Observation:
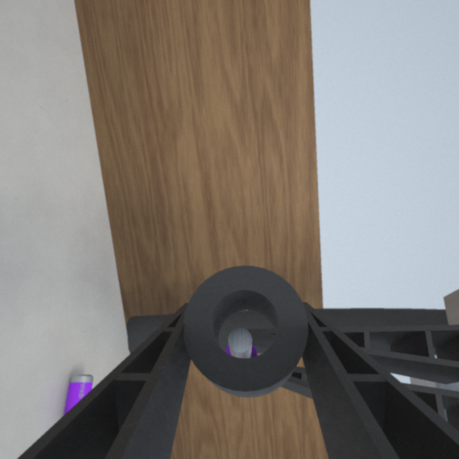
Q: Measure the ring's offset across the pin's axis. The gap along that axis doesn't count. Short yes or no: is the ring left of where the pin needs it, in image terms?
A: No
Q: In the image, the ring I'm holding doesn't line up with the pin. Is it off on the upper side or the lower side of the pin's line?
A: lower
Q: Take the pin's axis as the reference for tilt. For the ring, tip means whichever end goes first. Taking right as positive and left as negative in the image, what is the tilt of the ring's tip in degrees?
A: 2°
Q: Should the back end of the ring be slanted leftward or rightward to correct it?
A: It should be slanted rightward.
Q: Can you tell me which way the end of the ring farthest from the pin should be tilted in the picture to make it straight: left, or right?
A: Right
